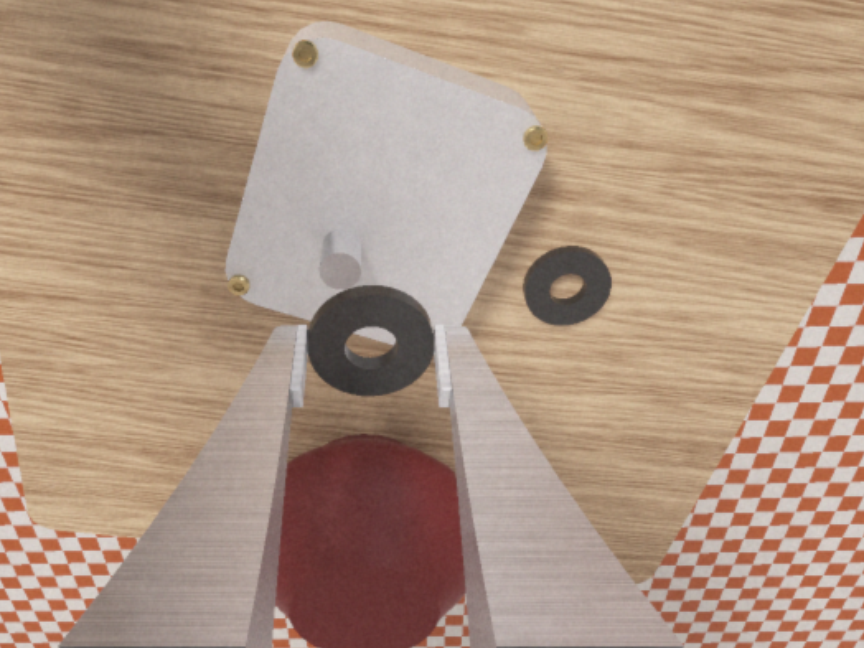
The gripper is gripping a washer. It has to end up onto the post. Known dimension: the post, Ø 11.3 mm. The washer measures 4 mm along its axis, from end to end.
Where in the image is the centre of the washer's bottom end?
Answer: (370, 336)

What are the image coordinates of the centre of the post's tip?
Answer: (340, 271)

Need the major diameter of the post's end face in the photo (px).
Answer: 42 px

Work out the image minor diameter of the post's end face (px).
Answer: 37 px

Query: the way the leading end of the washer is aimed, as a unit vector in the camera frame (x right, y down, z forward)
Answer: [-0.04, -0.59, 0.80]

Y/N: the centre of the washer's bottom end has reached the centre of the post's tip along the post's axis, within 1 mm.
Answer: no

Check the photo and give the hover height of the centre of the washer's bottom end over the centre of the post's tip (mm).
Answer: 35.9 mm

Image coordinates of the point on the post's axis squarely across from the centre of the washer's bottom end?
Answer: (334, 347)

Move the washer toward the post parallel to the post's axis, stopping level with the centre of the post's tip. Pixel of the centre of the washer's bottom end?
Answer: (370, 261)

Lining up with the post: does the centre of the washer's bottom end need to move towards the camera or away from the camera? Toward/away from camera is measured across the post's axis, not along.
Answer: away

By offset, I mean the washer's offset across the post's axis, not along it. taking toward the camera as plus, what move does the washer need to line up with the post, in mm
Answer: -3.4 mm

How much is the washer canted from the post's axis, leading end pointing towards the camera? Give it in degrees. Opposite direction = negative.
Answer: 3

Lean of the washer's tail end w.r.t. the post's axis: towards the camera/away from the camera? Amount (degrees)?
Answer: away, 3 degrees

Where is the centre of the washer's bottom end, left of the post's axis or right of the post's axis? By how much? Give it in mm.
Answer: right, 8.1 mm

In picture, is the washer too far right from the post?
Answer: Yes

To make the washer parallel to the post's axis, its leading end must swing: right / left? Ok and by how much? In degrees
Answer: right, 3 degrees
